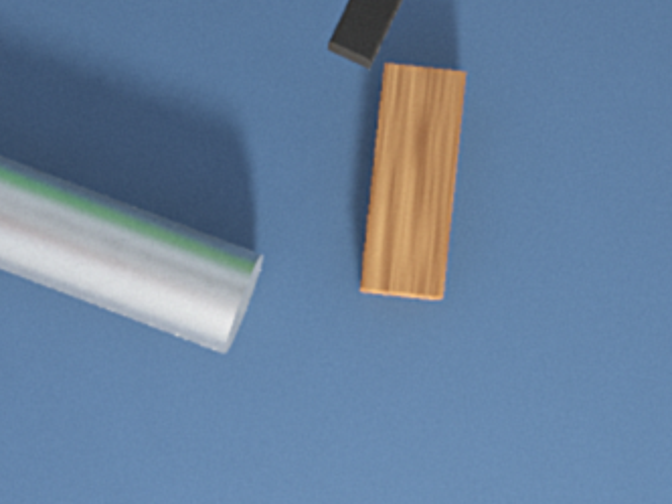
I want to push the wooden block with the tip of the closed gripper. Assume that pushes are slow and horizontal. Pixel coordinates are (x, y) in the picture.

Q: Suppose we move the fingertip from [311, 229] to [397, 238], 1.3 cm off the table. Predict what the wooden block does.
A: It slides, and turns counterclockwise by about 20° (seen from above).

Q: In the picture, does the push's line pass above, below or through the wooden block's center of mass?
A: Below it

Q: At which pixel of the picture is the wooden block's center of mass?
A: [412, 183]
